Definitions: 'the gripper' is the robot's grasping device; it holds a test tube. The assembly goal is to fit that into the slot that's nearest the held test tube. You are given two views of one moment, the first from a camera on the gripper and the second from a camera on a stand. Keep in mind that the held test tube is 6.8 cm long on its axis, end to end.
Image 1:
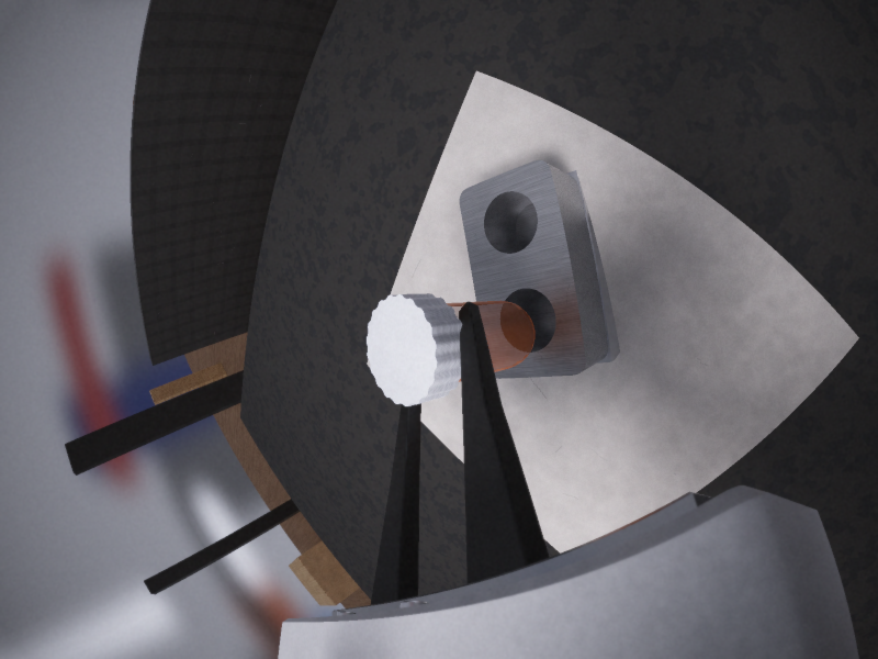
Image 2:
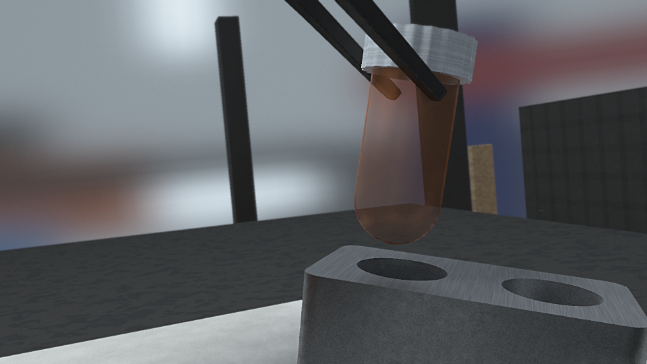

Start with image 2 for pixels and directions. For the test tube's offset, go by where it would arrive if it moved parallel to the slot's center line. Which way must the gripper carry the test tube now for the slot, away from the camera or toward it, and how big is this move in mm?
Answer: Toward the camera, 1.0 mm.

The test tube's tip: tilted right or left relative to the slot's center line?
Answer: left

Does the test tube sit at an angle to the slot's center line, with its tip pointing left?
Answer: yes

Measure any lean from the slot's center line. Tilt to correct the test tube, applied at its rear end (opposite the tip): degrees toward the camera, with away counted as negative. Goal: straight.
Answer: 2°

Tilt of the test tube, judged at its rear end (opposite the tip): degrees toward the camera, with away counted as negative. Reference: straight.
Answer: -2°

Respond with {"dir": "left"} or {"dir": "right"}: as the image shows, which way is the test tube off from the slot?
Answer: {"dir": "left"}

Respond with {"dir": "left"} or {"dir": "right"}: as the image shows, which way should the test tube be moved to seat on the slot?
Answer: {"dir": "right"}
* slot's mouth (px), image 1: (526, 320)
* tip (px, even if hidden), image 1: (519, 332)
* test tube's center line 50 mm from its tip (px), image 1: (439, 344)
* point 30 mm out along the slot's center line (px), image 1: (490, 327)
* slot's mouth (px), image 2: (401, 268)
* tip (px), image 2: (391, 243)
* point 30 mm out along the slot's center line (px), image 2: (410, 178)
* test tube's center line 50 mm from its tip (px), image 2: (413, 92)
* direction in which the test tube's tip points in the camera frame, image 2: [-0.14, 0.99, 0.07]
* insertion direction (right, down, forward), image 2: [-0.08, 0.99, 0.10]
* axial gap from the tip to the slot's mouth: 7.9 mm
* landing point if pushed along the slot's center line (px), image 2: (389, 266)
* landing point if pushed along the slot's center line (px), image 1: (528, 329)
